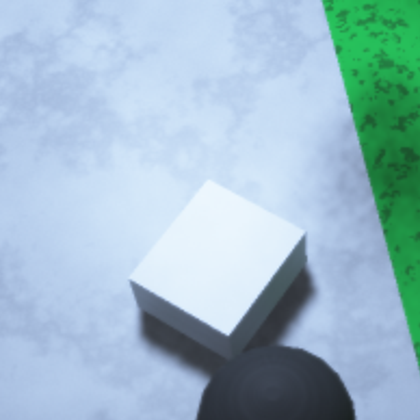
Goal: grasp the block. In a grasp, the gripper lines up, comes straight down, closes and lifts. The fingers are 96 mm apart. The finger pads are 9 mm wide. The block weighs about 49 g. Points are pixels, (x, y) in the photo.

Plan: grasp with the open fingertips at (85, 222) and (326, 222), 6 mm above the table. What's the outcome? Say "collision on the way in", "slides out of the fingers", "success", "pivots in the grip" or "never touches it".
slides out of the fingers
